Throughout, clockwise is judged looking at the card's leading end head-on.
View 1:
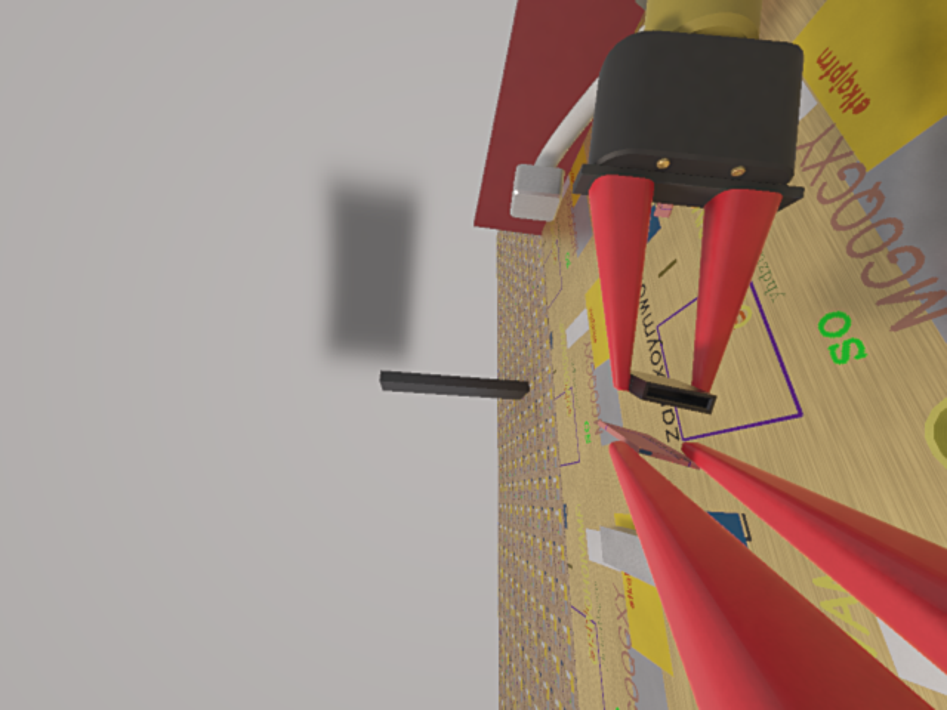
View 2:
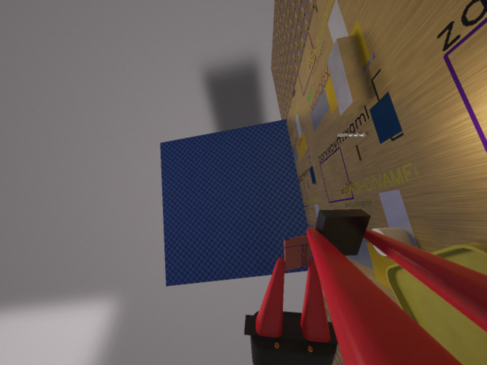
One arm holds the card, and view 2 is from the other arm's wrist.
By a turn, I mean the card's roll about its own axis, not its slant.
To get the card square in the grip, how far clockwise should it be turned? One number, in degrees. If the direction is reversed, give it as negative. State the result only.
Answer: 16

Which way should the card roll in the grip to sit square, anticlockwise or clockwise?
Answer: Clockwise
